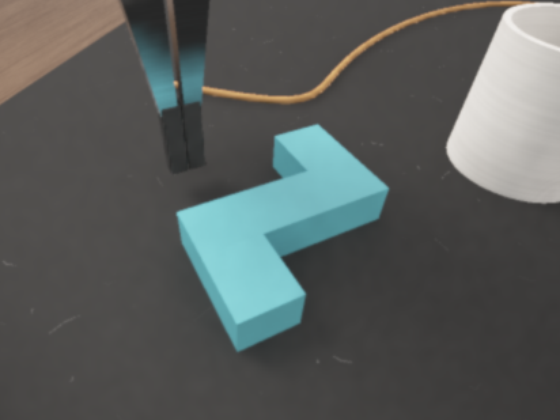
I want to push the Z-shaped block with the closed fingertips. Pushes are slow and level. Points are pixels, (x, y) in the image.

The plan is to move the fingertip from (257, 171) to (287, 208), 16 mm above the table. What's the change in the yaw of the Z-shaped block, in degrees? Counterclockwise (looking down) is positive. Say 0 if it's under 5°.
0
